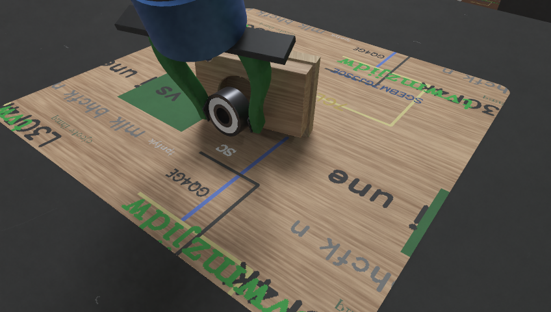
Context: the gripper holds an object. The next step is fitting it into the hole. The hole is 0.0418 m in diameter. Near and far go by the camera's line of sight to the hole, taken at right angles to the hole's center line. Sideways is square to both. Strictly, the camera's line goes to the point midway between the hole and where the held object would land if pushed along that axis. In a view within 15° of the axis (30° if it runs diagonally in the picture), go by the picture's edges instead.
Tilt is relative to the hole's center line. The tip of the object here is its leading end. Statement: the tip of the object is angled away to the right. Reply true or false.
true

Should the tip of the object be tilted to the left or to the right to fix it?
The tip should be tilted to the left.

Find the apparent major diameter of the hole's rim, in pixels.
46 px

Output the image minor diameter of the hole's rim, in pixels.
34 px

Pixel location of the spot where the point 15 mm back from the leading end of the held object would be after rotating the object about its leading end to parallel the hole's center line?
(228, 116)

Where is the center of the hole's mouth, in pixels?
(238, 97)

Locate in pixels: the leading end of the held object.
(235, 108)

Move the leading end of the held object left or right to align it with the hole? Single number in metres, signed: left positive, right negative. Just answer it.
0.0043

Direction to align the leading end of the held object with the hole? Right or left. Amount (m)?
left, 0.0043 m

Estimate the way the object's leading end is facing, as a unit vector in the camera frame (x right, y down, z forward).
[0.61, -0.49, 0.62]

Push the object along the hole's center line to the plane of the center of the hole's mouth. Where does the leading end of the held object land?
(241, 100)
